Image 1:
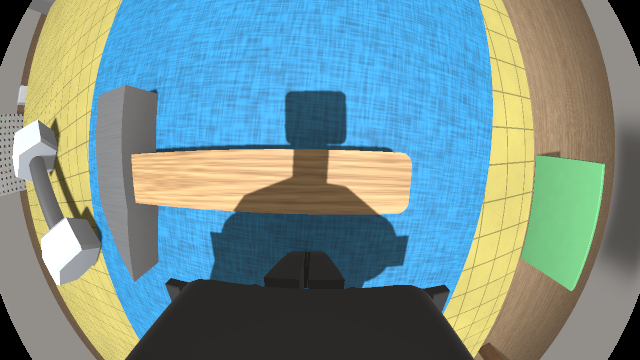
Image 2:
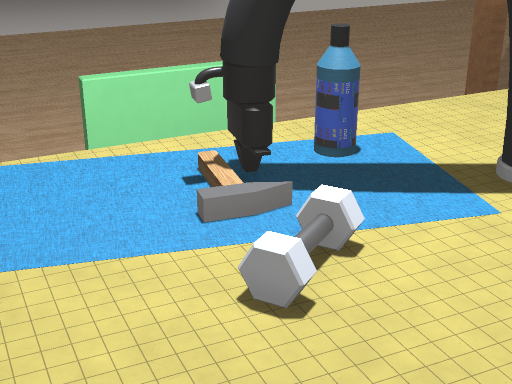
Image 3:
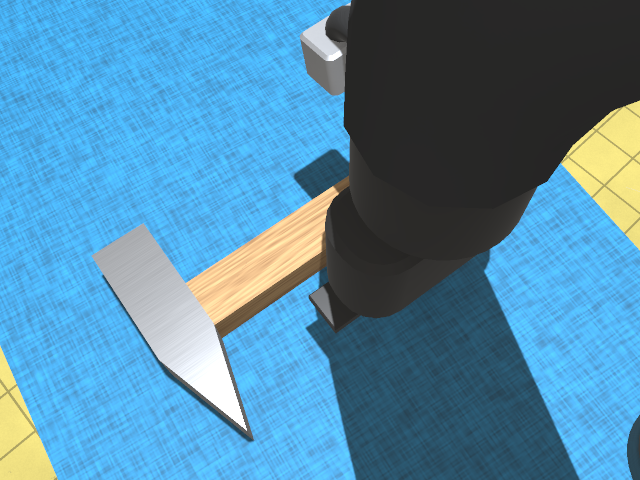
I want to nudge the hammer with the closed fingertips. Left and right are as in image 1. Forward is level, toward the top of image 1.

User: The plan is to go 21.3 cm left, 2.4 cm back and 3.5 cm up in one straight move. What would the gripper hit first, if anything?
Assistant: The hammer
